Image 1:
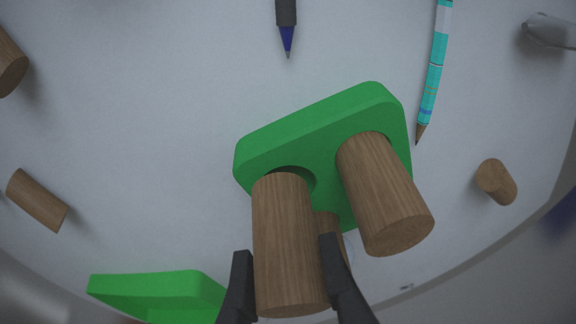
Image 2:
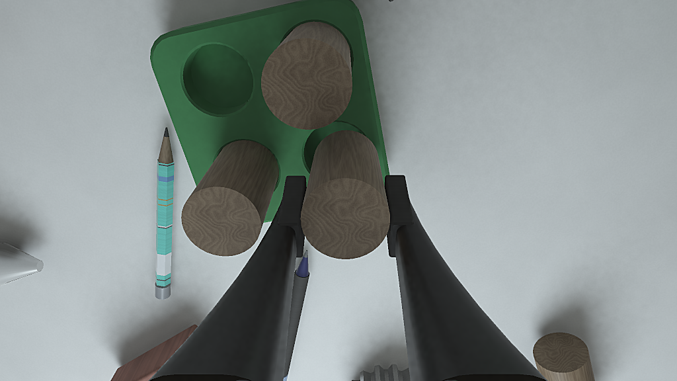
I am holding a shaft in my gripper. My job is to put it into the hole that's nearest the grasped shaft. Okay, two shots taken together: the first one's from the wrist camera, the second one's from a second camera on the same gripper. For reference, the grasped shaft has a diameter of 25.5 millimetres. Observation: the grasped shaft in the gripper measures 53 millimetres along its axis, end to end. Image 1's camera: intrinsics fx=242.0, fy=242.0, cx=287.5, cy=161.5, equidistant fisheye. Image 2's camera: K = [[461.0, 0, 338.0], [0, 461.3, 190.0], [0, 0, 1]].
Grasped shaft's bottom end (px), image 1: [279, 191]
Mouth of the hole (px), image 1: [288, 187]
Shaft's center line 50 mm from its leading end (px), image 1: [293, 303]
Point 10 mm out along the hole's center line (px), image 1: [290, 204]
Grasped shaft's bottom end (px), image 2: [346, 161]
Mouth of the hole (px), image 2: [336, 154]
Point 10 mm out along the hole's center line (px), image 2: [336, 163]
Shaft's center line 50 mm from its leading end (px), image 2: [345, 215]
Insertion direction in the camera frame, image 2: [0.01, -0.43, 0.90]
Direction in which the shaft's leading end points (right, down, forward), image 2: [0.02, -0.37, 0.93]
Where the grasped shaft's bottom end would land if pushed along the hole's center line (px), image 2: [346, 159]
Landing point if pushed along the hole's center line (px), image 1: [279, 186]

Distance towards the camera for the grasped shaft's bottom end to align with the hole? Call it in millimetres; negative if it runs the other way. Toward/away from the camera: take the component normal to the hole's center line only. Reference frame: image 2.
2

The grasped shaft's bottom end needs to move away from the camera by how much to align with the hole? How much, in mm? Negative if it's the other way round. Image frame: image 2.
-2

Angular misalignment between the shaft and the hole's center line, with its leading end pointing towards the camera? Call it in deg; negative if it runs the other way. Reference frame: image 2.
-4

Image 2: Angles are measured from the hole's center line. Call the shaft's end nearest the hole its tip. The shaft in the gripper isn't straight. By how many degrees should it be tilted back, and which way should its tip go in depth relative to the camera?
4°, tip toward the camera

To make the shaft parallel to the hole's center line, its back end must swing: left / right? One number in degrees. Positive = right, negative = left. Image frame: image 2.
0

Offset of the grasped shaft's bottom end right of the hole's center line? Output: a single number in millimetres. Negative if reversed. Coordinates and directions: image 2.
4

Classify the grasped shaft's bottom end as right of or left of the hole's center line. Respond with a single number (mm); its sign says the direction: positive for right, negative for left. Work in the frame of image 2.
4

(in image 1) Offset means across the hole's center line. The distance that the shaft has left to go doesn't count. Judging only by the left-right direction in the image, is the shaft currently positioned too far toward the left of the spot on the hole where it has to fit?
Yes

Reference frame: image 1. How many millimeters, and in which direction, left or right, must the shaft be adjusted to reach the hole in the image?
4 mm, right
